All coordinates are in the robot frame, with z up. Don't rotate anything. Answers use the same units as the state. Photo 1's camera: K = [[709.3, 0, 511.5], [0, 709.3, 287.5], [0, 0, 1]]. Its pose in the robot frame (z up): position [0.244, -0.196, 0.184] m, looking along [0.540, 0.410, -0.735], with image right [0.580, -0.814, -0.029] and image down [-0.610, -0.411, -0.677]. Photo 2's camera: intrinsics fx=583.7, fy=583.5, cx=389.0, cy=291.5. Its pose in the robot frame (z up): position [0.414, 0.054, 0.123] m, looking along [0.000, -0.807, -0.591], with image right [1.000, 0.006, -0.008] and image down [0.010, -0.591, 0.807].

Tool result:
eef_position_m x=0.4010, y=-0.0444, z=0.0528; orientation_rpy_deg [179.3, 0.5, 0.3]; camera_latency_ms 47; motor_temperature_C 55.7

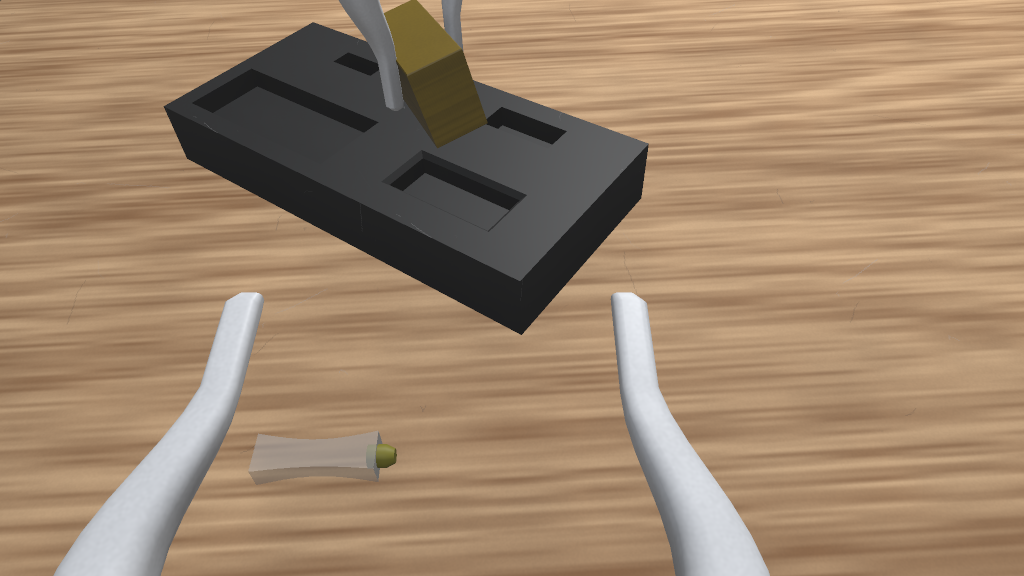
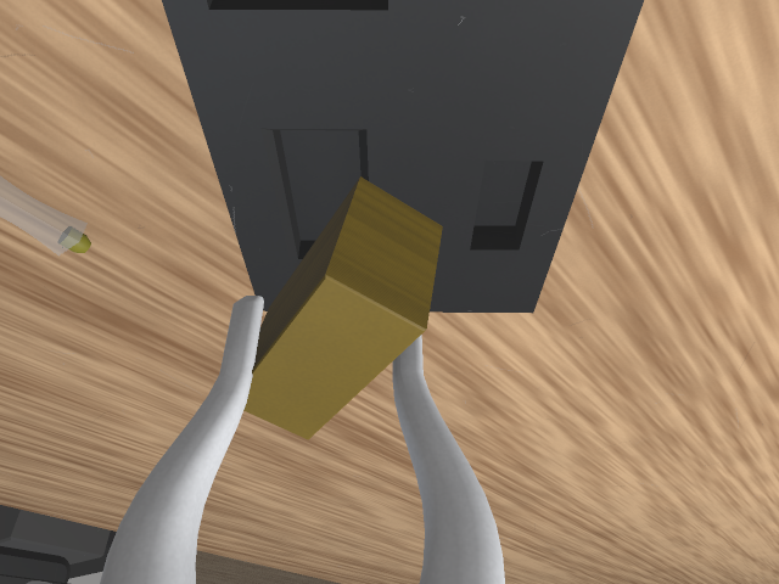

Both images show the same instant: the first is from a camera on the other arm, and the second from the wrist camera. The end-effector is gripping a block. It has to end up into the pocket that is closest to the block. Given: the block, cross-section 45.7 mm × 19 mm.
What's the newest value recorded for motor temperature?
55.7 C

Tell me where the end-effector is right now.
x=0.4010, y=-0.0444, z=0.0528

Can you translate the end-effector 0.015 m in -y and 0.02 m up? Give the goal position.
x=0.4010, y=-0.0594, z=0.0728

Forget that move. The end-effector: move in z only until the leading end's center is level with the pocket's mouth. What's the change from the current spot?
x=0.0000, y=0.0000, z=-0.0277
